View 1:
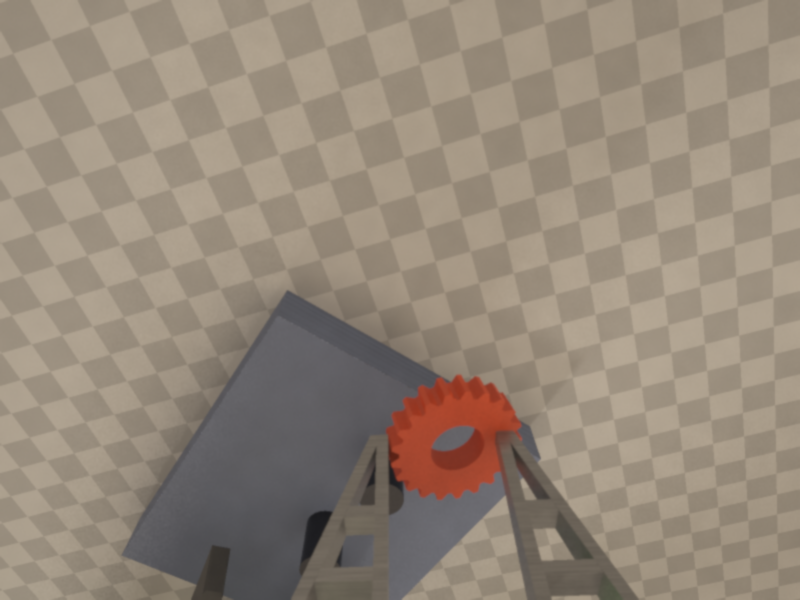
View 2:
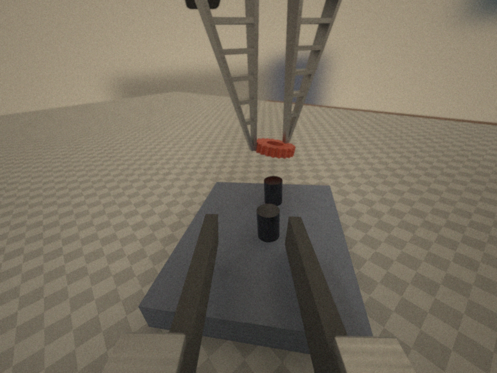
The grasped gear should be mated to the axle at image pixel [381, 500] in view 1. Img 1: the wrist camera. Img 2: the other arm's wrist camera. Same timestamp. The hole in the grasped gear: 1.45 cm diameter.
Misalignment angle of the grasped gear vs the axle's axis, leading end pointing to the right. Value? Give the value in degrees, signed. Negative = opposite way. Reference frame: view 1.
-12
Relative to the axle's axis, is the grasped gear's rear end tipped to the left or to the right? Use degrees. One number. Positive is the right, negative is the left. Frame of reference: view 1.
12
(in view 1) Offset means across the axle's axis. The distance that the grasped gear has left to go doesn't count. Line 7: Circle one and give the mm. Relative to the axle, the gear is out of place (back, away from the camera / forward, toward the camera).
Forward, toward the camera, 32 mm
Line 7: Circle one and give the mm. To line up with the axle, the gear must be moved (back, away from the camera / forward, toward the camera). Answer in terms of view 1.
Back, away from the camera, 32 mm
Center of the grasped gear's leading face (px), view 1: [449, 429]
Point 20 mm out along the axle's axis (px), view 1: [380, 555]
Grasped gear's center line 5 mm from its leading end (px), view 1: [454, 441]
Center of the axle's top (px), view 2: [273, 180]
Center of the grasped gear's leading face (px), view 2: [273, 151]
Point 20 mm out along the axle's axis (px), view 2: [272, 154]
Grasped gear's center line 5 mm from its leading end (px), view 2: [274, 146]
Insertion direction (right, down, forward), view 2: [0.06, 0.87, 0.50]
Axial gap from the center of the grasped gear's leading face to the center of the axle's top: 7 mm
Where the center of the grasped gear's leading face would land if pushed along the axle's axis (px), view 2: [273, 159]
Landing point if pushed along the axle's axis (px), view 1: [446, 412]
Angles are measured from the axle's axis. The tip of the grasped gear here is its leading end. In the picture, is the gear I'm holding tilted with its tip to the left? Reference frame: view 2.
Yes
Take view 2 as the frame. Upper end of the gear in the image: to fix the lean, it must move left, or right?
left
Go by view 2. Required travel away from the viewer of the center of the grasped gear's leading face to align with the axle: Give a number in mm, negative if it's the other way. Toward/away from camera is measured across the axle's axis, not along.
-38
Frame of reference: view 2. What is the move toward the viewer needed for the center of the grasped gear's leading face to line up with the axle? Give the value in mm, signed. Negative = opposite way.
38
